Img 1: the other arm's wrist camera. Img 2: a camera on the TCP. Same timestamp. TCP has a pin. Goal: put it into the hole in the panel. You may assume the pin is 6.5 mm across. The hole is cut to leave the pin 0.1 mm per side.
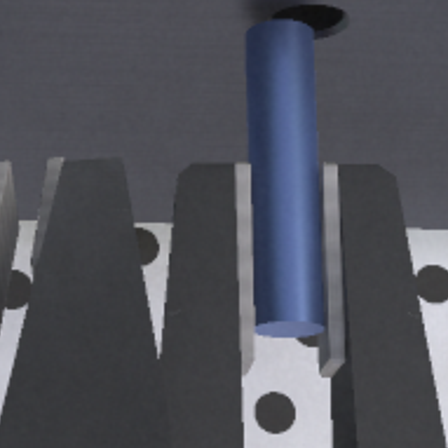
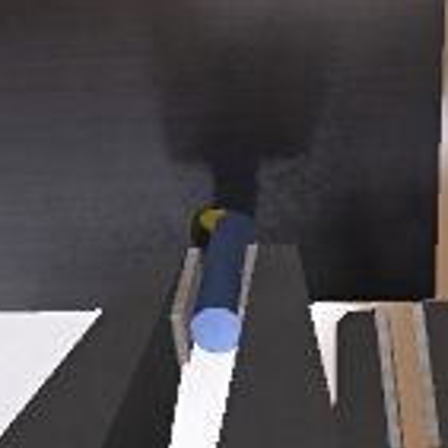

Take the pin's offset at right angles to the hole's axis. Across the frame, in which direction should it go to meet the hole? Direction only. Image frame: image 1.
right

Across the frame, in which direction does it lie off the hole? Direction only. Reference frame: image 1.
left
